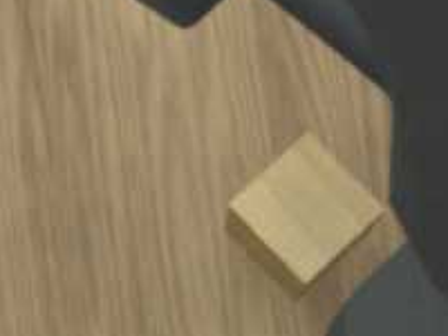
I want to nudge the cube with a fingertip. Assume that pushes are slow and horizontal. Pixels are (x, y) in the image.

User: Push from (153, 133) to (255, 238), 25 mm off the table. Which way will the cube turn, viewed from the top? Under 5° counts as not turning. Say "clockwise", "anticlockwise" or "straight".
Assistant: anticlockwise
